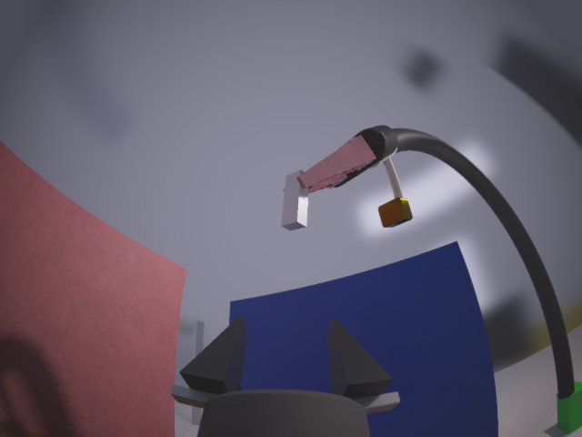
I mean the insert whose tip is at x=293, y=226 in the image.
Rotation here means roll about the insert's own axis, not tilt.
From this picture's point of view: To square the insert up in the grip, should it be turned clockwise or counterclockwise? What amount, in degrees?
Counterclockwise, 19 degrees

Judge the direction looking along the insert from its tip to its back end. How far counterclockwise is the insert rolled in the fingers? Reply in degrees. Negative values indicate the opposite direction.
-19

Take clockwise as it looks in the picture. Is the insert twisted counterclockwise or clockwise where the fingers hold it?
Clockwise
